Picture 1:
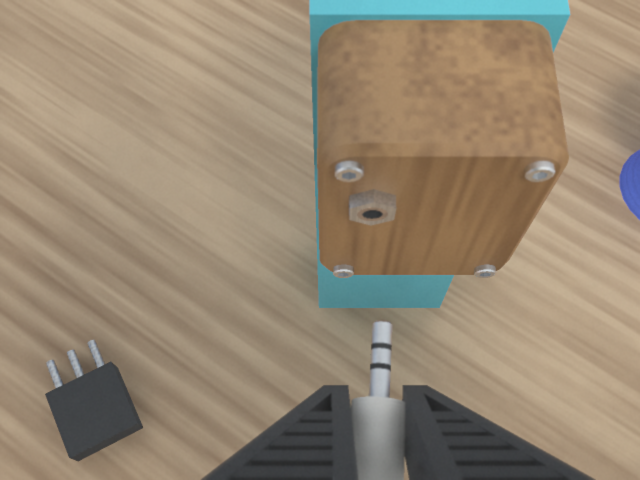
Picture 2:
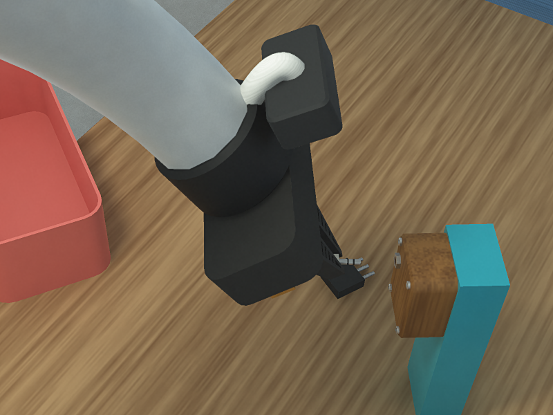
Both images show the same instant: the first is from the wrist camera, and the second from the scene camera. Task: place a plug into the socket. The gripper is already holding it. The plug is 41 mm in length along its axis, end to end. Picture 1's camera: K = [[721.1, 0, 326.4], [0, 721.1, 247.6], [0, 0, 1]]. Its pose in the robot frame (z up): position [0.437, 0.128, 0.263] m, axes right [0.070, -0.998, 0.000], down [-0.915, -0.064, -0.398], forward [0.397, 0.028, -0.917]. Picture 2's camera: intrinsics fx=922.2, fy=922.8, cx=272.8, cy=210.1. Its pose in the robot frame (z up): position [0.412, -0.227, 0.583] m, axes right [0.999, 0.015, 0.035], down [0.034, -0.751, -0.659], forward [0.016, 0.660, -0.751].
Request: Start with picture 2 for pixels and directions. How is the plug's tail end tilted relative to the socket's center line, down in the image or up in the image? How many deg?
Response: Up, 3 degrees

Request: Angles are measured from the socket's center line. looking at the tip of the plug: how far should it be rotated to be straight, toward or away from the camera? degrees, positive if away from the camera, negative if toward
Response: +3°

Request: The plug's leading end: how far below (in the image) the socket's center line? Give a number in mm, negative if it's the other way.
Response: 0.5

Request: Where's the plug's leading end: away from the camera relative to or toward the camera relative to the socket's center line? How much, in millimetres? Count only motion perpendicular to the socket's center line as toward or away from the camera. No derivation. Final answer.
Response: Toward, 1.3 mm

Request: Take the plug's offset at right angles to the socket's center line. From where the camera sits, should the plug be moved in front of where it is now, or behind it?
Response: behind
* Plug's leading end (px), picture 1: (382, 321)
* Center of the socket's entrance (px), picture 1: (372, 214)
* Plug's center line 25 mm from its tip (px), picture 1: (375, 471)
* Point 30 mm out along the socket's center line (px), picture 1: (376, 373)
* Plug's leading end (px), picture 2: (361, 262)
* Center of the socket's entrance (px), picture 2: (395, 260)
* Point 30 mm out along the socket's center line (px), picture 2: (346, 261)
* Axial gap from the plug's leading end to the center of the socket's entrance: 21.1 mm
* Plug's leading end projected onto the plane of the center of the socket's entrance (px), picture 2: (395, 261)
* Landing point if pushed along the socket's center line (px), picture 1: (379, 212)

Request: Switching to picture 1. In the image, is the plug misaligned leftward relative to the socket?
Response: No

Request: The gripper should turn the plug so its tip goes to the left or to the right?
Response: So the tip goes to the left.

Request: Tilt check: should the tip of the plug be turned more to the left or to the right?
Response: left
